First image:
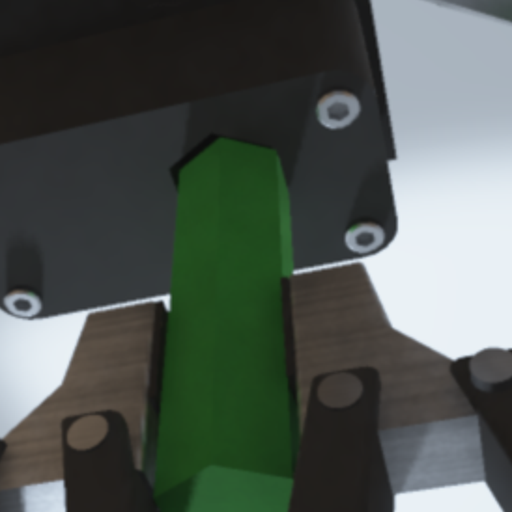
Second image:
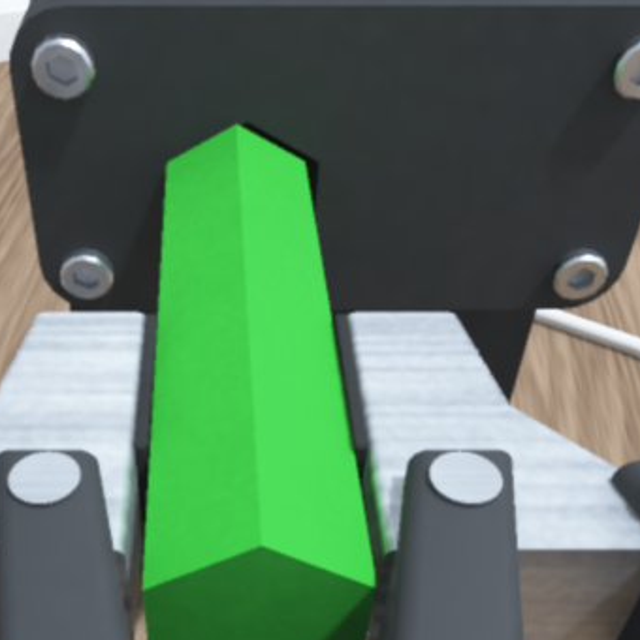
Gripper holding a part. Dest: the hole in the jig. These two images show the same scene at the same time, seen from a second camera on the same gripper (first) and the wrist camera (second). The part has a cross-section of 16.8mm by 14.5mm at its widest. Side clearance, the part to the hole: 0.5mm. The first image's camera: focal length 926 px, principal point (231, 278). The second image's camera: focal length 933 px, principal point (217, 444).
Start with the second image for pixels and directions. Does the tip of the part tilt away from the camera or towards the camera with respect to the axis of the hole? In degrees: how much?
0.0°

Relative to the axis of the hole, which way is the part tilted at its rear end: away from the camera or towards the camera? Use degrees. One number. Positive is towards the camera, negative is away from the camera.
0.0

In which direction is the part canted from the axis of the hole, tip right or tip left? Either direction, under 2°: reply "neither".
neither
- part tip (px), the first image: (235, 182)
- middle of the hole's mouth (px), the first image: (227, 181)
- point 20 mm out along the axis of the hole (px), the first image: (227, 272)
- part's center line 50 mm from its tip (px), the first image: (232, 460)
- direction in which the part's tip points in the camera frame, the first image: [0.01, -0.68, 0.73]
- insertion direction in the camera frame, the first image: [0.00, -0.68, 0.73]
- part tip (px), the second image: (235, 198)
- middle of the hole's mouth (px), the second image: (245, 200)
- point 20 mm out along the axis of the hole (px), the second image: (250, 306)
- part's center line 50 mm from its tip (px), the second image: (253, 552)
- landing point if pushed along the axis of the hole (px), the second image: (235, 197)
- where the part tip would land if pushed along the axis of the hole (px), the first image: (235, 181)
